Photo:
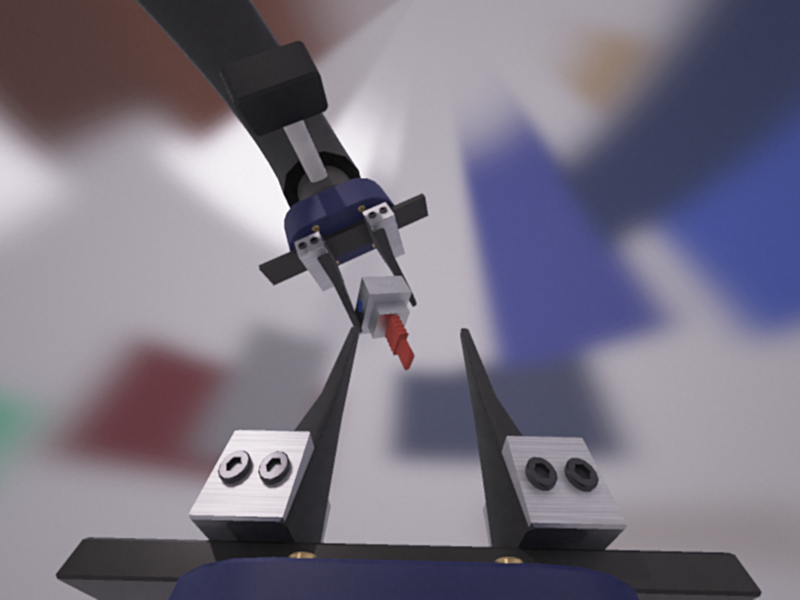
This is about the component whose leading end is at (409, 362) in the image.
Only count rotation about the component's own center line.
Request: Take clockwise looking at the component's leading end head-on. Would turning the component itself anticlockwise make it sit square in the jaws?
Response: yes

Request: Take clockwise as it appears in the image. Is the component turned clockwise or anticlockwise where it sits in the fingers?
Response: clockwise
